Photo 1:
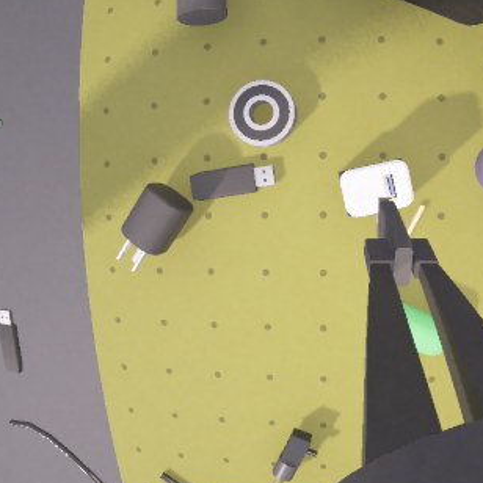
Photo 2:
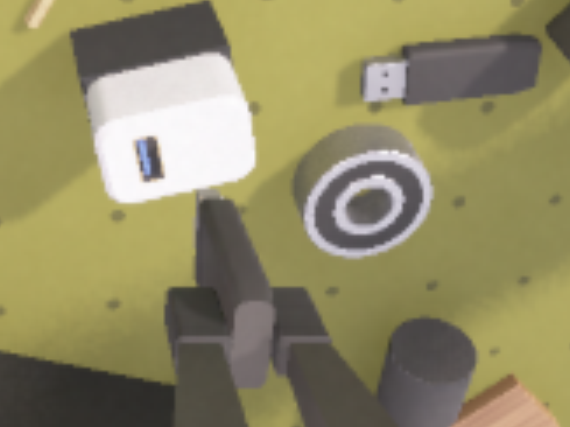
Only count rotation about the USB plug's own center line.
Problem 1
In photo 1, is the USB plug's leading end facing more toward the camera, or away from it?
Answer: Away

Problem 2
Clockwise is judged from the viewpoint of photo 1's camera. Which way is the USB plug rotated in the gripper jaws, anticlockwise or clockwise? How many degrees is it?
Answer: 0°
